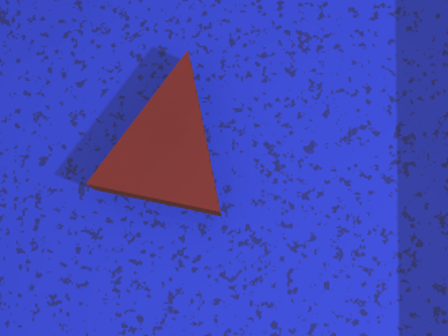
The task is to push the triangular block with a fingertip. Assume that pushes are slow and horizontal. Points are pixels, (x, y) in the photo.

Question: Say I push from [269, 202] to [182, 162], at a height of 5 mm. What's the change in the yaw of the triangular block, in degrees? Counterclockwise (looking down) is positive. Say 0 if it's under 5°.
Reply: -30
